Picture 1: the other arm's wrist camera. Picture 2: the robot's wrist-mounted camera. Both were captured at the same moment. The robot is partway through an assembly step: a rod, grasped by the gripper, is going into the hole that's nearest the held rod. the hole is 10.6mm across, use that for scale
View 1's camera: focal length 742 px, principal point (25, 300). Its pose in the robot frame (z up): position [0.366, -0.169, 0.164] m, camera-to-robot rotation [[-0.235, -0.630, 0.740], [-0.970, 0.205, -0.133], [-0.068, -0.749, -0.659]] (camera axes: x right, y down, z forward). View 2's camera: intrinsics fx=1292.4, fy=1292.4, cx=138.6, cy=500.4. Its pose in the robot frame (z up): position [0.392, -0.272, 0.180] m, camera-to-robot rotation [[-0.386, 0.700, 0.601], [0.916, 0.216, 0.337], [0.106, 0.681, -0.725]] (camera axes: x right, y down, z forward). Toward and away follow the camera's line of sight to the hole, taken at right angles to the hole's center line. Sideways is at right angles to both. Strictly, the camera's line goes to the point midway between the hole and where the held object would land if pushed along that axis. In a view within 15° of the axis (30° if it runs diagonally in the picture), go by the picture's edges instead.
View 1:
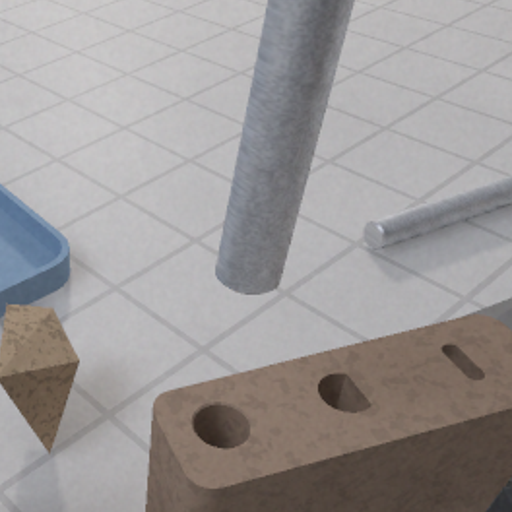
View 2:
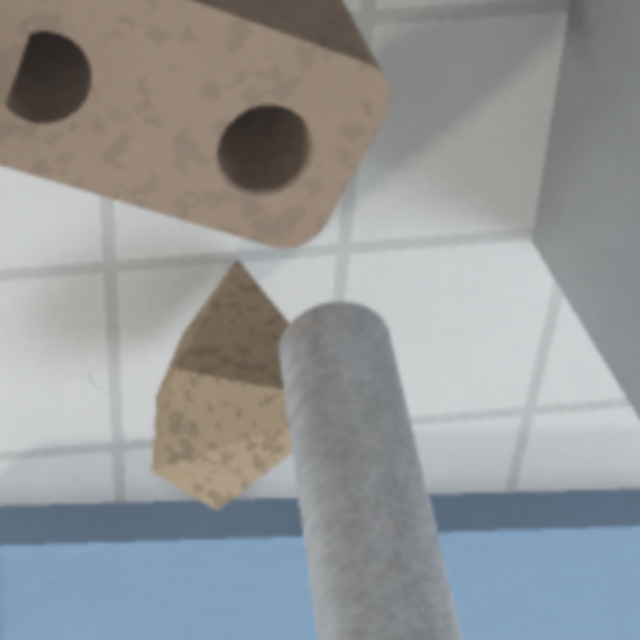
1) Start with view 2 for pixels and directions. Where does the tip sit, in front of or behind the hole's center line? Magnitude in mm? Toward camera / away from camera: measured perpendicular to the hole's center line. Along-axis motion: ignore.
0 mm
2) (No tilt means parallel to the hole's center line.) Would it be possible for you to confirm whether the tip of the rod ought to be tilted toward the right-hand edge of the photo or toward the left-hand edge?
It ought to be tilted toward the left-hand edge.
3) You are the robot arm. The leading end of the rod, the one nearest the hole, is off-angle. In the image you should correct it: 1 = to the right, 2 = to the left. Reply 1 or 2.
2
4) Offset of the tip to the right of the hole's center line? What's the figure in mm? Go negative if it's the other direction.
0
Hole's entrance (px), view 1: (221, 424)
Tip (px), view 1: (246, 278)
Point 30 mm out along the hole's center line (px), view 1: (241, 306)
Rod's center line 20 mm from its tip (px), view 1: (273, 162)
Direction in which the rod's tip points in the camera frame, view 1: [-0.01, 0.80, 0.61]
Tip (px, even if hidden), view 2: (334, 342)
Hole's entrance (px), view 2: (264, 150)
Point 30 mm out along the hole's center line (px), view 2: (321, 304)
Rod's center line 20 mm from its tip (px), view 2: (362, 494)
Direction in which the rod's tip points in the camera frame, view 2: [0.00, -0.69, 0.72]
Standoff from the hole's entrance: 36 mm
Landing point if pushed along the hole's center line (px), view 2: (264, 150)
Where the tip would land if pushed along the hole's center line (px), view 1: (222, 424)
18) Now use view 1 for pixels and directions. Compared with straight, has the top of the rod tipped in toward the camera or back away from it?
It has tipped 5 degrees back away from the camera.
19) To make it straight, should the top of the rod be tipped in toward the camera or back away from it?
It should be tipped 5 degrees in toward the camera.
